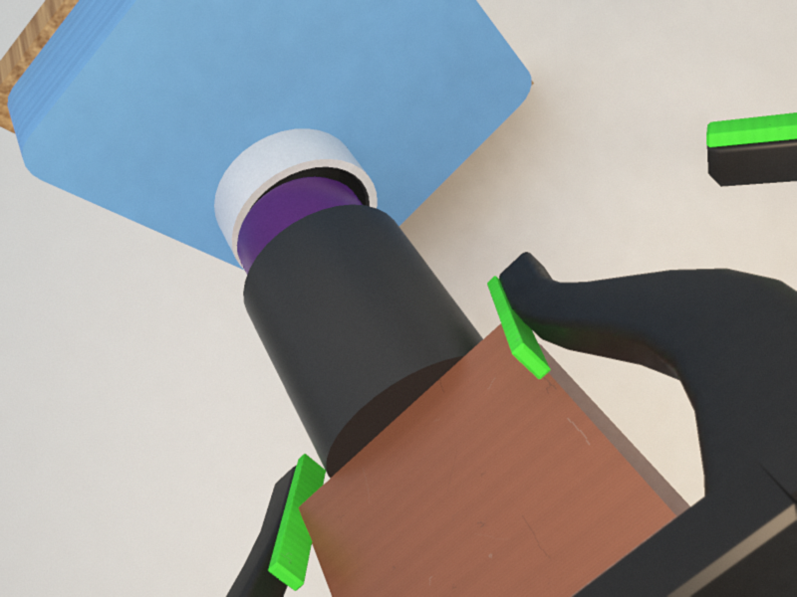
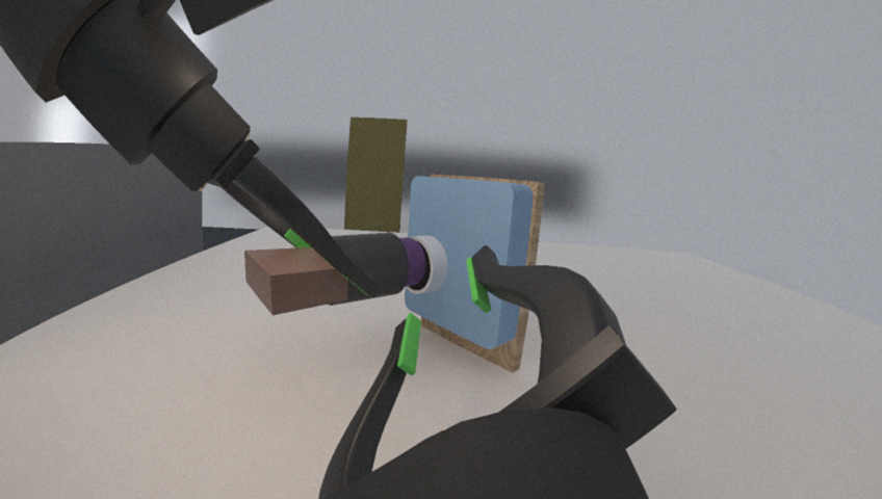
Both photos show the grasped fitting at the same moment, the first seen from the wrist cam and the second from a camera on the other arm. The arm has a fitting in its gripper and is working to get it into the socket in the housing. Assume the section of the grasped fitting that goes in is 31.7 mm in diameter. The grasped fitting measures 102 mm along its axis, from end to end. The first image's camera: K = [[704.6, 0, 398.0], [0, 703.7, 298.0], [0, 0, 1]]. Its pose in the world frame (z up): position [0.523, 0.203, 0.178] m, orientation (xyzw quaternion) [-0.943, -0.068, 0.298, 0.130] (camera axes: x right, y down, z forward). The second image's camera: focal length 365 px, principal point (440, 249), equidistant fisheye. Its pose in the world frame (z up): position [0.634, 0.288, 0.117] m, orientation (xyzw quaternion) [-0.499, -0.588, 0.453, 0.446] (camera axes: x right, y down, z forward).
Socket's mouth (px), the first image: (307, 224)
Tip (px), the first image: (298, 228)
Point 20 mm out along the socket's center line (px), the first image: (341, 279)
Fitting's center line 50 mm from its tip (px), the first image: (394, 384)
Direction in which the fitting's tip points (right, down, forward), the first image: [-0.46, -0.68, 0.57]
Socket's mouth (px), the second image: (413, 265)
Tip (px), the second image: (411, 261)
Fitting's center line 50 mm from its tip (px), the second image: (342, 269)
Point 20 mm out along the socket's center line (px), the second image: (388, 268)
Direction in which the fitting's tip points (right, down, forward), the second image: [0.74, -0.07, 0.67]
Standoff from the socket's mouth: 1.4 mm
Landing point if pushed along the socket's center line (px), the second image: (412, 261)
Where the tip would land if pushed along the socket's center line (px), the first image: (296, 225)

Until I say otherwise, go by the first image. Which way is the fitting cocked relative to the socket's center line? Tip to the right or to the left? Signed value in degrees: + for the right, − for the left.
0

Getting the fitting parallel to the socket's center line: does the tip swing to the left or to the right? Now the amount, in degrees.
0 degrees

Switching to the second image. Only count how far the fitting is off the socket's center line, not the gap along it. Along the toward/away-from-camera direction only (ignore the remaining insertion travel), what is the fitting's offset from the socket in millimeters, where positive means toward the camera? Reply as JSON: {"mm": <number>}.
{"mm": -0.7}

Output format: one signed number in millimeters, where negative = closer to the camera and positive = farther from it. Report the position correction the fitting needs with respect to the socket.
-0.7
